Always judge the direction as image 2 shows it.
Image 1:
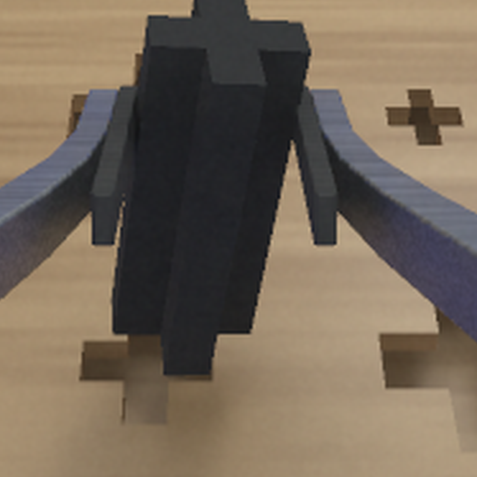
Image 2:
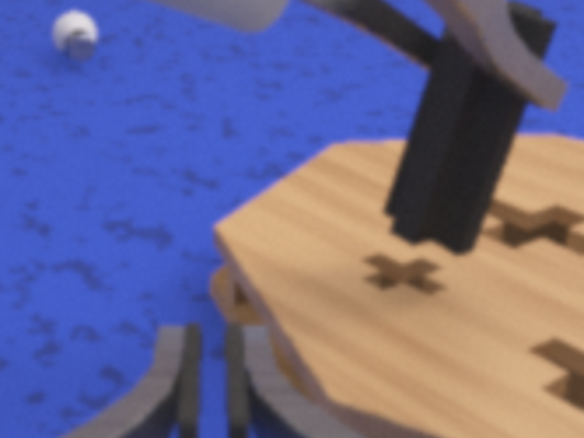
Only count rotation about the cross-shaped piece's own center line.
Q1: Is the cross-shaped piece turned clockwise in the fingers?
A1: no
